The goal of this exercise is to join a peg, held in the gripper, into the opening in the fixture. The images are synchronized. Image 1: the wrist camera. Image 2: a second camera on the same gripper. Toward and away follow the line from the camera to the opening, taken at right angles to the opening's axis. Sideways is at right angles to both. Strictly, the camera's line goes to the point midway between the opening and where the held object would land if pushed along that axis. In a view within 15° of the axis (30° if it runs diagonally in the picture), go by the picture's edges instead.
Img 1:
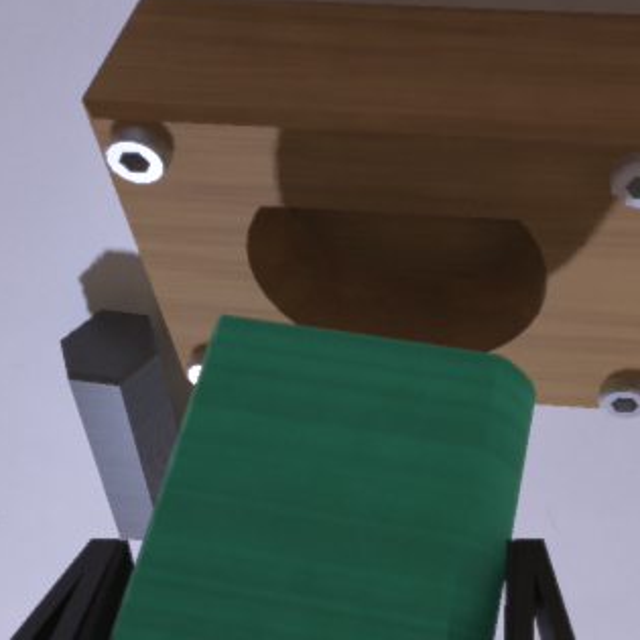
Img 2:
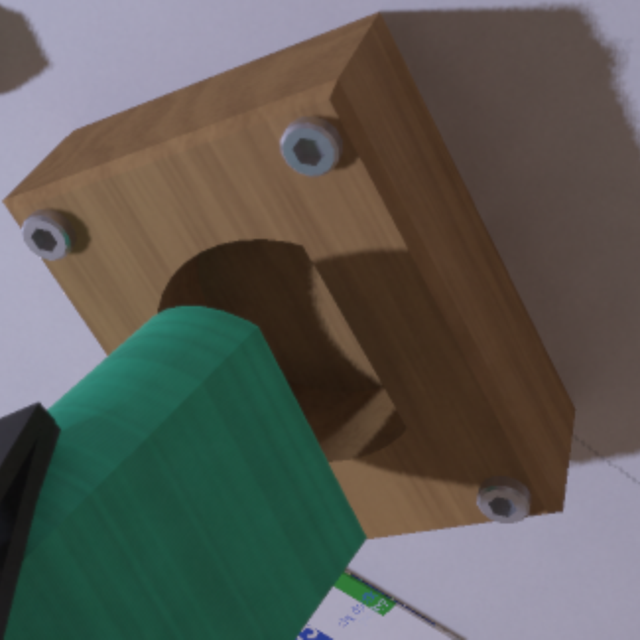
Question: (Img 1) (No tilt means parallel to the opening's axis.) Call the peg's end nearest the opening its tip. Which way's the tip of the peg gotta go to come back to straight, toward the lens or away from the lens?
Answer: Away
